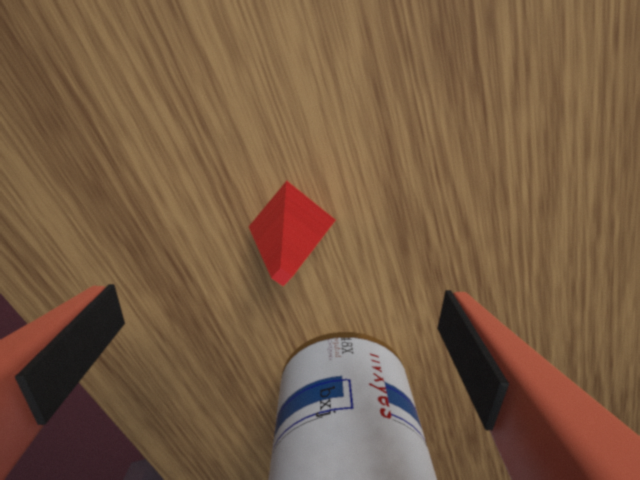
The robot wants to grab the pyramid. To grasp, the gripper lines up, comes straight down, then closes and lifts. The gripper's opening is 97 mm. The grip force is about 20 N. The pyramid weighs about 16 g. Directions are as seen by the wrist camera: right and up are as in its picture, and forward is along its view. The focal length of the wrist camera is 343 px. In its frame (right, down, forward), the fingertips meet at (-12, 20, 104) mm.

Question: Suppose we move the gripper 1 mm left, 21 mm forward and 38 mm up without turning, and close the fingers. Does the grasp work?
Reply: No

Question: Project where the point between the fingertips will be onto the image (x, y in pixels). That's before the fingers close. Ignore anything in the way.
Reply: (286, 192)

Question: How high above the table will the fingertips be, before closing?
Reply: 30 mm
